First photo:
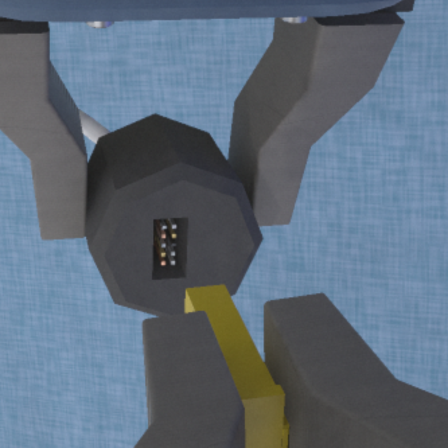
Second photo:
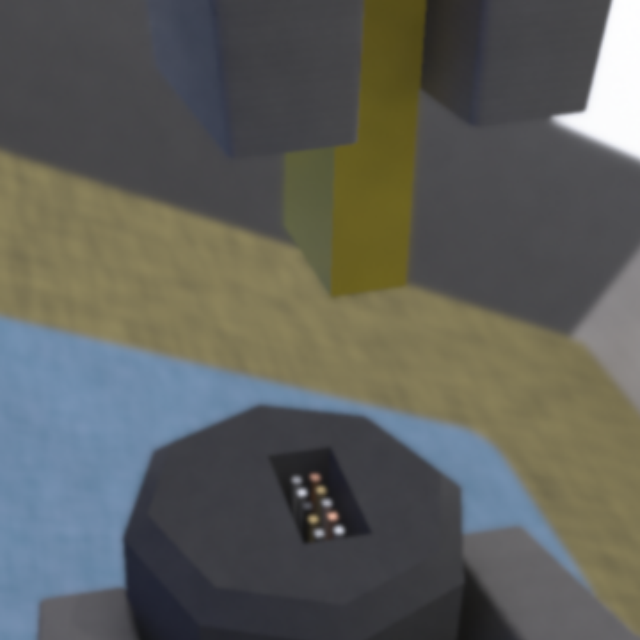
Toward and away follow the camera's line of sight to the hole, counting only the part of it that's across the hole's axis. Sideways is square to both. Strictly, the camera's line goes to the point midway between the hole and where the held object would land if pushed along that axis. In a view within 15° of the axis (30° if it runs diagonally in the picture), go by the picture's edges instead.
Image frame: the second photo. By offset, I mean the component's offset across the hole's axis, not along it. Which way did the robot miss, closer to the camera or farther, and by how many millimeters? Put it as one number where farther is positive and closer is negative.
-2.5 mm
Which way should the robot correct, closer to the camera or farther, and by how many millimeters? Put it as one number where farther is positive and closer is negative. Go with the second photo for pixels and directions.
+2.5 mm
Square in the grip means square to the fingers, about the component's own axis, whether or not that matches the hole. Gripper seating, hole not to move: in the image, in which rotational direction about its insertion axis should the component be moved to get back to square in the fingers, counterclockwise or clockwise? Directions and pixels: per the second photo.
Counterclockwise
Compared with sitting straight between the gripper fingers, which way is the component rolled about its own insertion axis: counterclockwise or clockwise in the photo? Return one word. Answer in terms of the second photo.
clockwise
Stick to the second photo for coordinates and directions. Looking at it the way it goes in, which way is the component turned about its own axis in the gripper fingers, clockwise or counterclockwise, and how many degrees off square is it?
3° clockwise
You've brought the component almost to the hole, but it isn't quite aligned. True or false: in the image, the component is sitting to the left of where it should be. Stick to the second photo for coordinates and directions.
False
